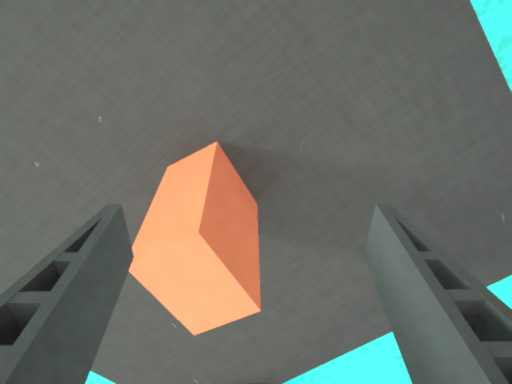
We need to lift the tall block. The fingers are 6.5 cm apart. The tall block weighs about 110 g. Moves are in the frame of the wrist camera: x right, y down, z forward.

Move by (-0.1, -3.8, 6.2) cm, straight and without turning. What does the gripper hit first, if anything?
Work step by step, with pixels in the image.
Path of the gripper's tip: (249, 231) to (249, 130)
Height above the table: 10.1 cm to 2.8 cm
Nothing is in the way.
Answer: Nothing

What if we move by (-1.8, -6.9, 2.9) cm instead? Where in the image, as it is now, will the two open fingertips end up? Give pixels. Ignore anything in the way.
(109, 27) and (292, 29)

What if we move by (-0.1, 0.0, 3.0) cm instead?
(158, 221) and (339, 221)
